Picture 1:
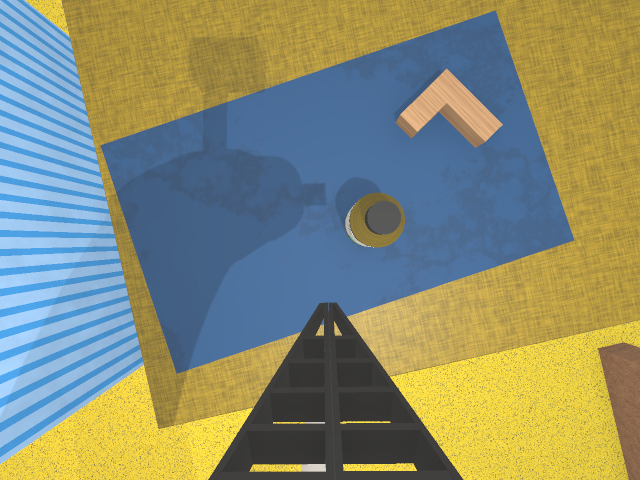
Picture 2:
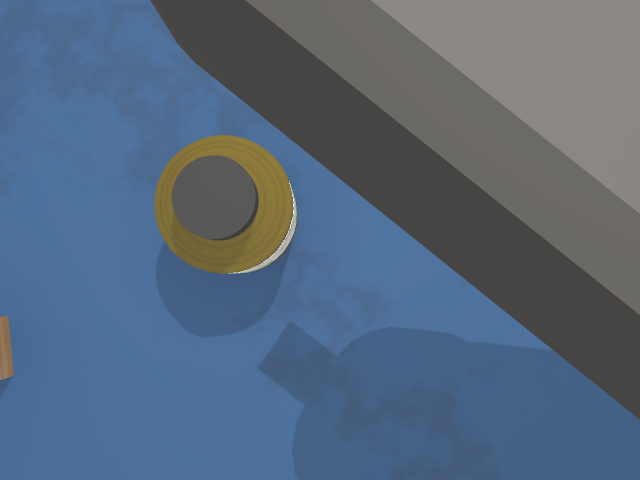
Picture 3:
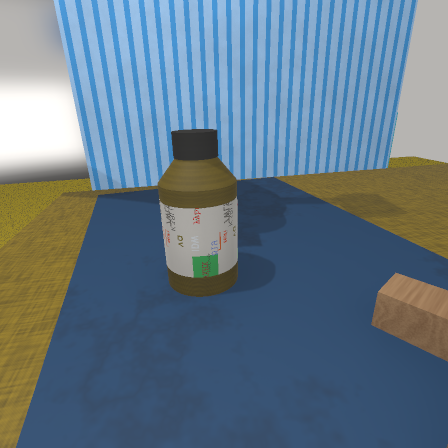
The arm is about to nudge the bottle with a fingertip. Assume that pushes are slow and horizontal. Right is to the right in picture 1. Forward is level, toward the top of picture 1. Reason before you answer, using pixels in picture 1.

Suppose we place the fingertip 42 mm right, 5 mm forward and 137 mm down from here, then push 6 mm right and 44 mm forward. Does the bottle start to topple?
Center of mass: (372, 221)
Path: (375, 267) to (383, 214)
The push is 98 mm up, and the edge of the base is 25 mm past the center of mass.
Tipping takes table friction over about 0.3, and most tables have more.
Answer: Yes.
